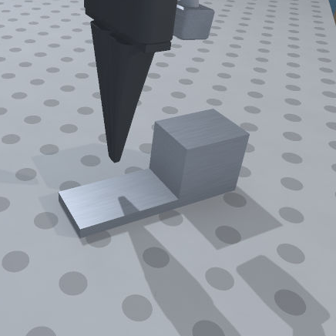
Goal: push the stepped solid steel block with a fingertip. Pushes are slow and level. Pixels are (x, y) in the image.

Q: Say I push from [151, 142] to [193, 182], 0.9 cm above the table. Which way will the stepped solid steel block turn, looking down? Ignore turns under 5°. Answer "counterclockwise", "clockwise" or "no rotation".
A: clockwise
